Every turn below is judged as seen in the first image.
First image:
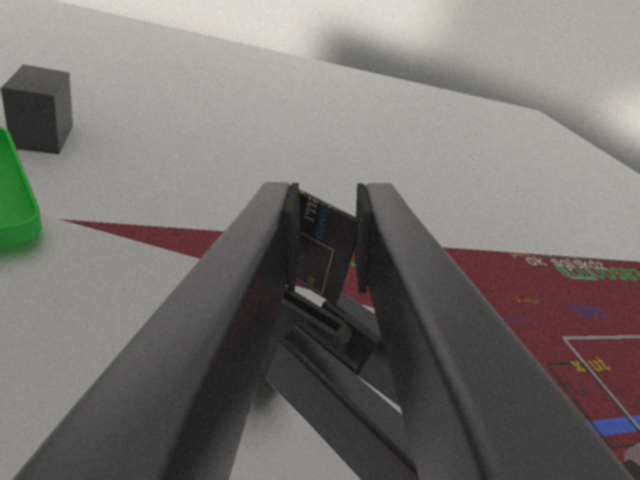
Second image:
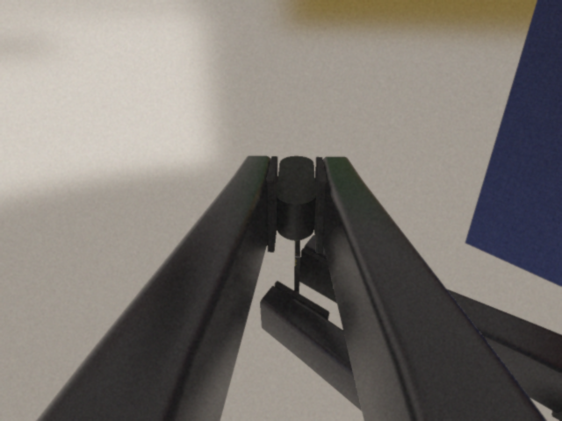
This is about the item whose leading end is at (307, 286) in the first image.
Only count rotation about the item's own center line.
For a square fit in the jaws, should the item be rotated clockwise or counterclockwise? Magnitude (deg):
33° counterclockwise
